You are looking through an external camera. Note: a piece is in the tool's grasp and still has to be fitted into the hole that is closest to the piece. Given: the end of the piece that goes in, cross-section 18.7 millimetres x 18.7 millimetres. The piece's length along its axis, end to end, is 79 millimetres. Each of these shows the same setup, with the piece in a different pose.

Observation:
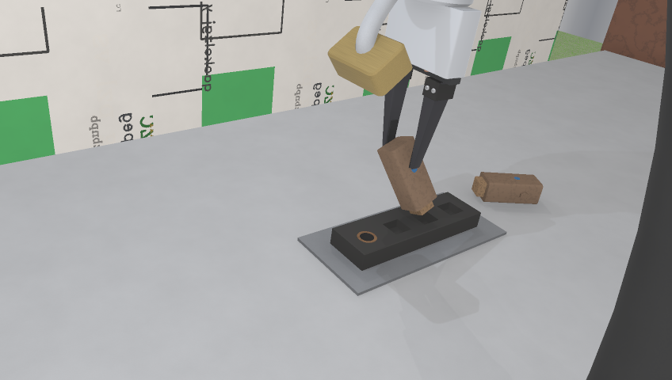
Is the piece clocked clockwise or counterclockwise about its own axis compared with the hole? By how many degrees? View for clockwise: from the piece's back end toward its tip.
0 degrees

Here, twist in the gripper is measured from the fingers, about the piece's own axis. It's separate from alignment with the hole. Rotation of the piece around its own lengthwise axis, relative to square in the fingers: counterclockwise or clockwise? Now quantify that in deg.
counterclockwise, 4 degrees

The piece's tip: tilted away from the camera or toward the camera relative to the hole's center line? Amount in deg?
0 degrees

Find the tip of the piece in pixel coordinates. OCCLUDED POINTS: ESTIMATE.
[422, 210]

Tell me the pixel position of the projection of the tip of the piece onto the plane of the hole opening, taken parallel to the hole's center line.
[420, 217]

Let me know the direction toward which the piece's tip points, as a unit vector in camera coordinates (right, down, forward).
[0.39, 0.86, 0.33]

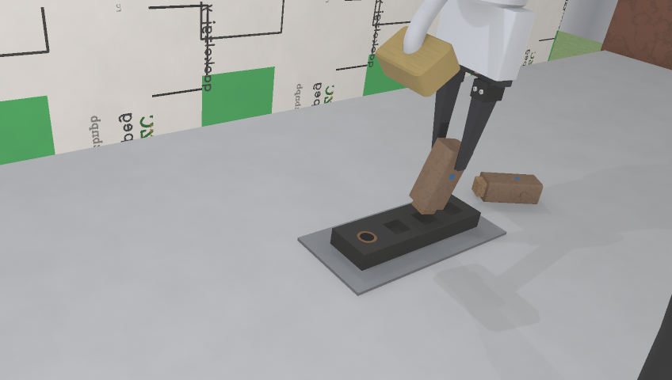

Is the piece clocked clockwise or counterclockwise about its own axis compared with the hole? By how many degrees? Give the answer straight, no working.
clockwise, 6 degrees

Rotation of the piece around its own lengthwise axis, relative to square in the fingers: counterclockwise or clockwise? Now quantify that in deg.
counterclockwise, 1 degree

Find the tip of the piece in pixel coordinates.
[422, 209]

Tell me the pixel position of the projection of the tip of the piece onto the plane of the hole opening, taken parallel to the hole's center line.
[421, 215]

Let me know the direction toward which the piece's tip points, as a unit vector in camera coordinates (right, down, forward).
[-0.34, 0.82, 0.47]

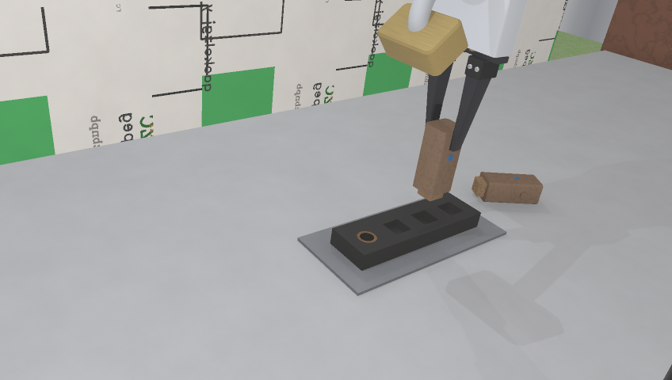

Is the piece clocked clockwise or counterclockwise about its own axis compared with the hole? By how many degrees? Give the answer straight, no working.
0 degrees

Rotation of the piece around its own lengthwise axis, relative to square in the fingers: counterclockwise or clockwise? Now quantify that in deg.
0 degrees

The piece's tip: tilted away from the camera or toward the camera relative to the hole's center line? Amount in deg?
0 degrees

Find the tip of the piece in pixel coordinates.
[429, 195]

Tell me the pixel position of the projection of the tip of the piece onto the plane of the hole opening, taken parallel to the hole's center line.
[424, 217]

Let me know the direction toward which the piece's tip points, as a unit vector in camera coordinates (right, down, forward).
[-0.12, 0.87, 0.49]
